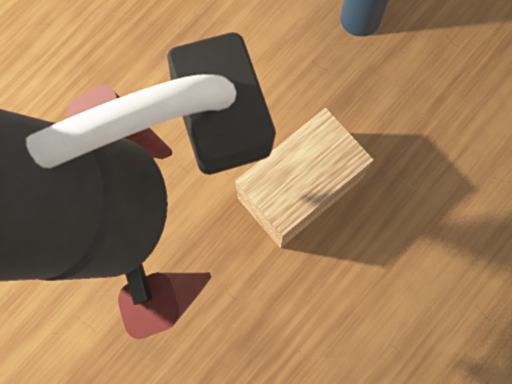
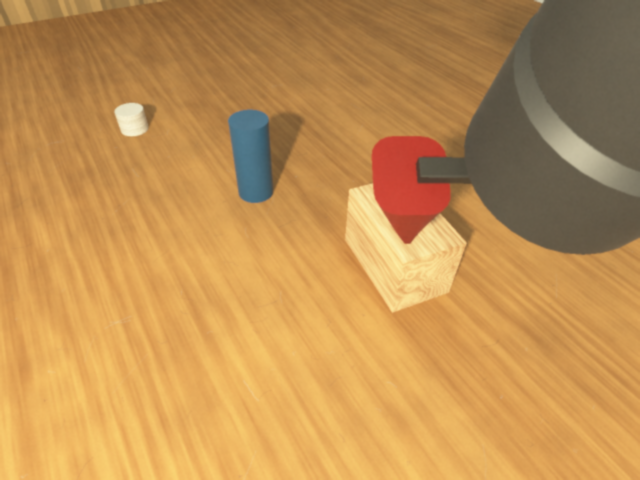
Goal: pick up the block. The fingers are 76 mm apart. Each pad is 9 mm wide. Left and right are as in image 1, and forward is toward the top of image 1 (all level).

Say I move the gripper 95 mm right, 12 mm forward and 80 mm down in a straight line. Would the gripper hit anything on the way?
Yes
